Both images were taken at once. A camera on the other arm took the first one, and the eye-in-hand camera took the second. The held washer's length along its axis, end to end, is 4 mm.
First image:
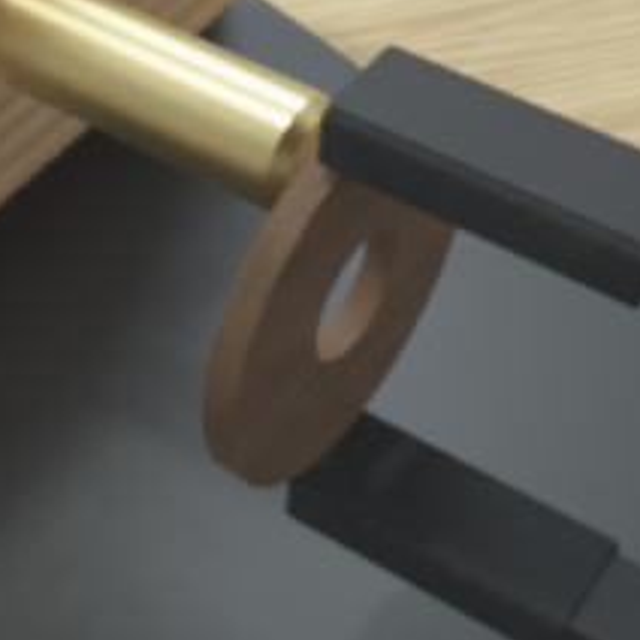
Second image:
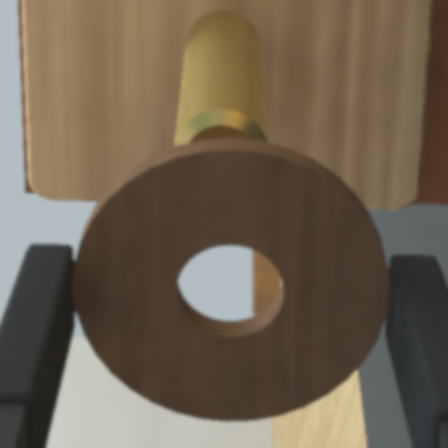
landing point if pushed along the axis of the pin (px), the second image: (229, 239)
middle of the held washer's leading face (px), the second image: (229, 276)
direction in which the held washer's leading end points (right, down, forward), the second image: [0.04, -0.30, 0.95]

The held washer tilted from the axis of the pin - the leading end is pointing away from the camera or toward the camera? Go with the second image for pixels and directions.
toward

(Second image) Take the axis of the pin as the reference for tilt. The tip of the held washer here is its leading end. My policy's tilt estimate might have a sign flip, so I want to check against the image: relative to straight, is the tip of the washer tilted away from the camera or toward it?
The tip is tilted toward the camera.
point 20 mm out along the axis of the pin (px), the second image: (220, 217)
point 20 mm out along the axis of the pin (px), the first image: (453, 225)
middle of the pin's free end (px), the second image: (221, 158)
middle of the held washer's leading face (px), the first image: (327, 278)
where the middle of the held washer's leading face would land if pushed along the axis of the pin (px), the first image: (245, 238)

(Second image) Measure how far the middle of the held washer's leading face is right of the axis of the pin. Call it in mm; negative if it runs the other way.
2

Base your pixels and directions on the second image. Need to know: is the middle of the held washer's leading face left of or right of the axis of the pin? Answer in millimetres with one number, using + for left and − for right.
-2

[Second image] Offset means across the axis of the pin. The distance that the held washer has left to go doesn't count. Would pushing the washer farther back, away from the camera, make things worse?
Yes

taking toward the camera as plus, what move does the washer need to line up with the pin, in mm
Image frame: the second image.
+15 mm
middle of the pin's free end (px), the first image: (312, 160)
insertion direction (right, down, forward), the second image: [0.06, -0.26, 0.96]

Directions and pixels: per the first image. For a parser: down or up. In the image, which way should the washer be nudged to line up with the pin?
up
